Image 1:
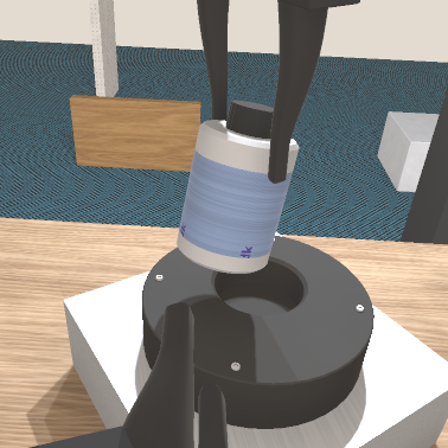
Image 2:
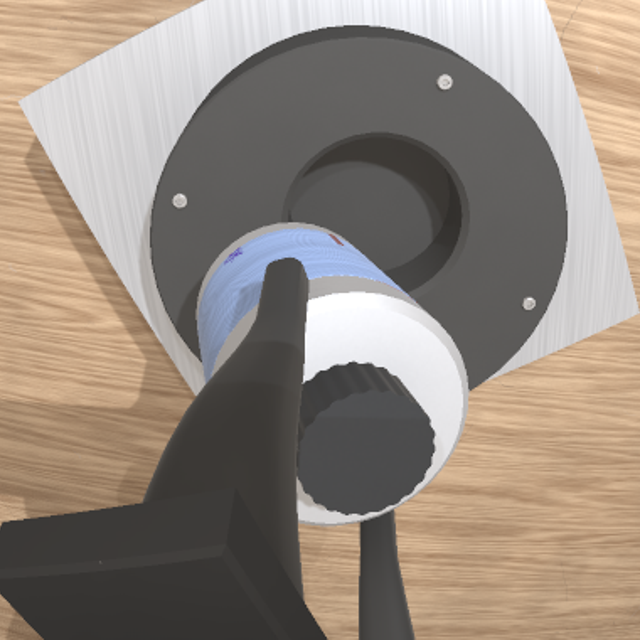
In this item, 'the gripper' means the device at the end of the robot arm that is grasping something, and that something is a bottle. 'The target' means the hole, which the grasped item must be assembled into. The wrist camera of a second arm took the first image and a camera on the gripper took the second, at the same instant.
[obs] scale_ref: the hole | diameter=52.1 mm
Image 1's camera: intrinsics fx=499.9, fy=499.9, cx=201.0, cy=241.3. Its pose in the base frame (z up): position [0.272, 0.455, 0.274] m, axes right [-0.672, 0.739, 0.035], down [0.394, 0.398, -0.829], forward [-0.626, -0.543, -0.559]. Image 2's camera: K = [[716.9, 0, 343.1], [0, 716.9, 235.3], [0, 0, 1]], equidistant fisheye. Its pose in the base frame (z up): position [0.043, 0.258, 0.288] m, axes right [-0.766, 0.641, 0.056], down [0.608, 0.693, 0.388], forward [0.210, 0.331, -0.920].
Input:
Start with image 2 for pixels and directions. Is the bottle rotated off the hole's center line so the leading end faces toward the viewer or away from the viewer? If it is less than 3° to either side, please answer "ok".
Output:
Away

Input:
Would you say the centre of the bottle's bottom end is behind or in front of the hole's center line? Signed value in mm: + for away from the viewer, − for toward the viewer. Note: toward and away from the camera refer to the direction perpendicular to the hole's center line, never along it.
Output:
+9.1

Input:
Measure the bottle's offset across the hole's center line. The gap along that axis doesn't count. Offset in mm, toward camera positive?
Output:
-9.1 mm

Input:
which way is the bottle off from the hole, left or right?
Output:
left

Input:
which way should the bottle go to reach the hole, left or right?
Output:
right
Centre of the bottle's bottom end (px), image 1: (221, 253)
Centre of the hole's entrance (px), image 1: (259, 282)
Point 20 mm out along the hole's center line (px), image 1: (262, 254)
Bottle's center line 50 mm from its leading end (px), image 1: (243, 160)
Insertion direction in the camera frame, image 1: [-0.03, 0.83, 0.56]
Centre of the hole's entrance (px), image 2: (376, 224)
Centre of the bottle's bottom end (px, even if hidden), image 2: (288, 311)
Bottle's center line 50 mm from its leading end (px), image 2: (331, 390)
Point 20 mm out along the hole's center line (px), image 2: (384, 252)
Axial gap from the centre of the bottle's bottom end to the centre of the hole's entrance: 30.4 mm
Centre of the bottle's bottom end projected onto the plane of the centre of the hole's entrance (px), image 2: (289, 262)
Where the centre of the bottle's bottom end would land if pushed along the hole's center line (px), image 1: (218, 298)
